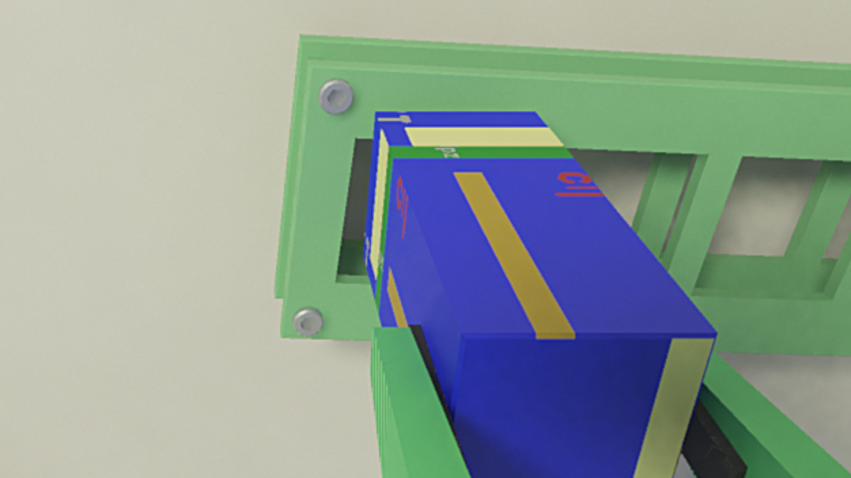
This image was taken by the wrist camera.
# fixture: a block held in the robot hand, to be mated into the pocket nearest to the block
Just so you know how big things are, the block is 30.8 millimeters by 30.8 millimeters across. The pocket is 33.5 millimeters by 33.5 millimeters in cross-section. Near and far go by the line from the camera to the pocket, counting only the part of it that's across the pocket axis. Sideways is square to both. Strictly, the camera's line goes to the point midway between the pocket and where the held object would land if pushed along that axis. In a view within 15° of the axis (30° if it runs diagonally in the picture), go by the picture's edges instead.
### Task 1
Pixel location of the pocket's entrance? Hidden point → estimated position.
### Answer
(422, 217)
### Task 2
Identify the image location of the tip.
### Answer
(445, 186)
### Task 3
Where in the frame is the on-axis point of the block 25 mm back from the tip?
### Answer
(471, 239)
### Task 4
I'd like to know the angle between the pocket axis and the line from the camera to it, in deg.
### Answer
28
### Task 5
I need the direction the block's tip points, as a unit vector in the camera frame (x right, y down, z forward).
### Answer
[0.00, -0.53, 0.85]
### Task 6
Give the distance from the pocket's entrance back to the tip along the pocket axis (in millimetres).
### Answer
7.2
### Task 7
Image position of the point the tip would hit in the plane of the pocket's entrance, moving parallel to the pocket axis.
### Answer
(437, 172)
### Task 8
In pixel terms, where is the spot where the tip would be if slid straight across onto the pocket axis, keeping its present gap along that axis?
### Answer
(429, 232)
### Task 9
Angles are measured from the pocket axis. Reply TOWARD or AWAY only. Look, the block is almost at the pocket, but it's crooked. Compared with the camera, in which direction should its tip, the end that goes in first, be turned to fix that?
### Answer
TOWARD
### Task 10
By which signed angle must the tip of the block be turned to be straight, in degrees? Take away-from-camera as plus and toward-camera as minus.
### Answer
-2°
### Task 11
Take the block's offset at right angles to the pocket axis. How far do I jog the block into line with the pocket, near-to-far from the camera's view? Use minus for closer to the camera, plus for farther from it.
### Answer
+7.7 mm
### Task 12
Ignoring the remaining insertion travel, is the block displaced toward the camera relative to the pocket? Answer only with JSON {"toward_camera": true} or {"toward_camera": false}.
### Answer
{"toward_camera": true}
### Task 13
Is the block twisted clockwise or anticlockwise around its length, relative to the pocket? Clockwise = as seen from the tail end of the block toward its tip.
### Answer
Anticlockwise
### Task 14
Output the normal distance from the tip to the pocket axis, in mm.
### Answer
10.3
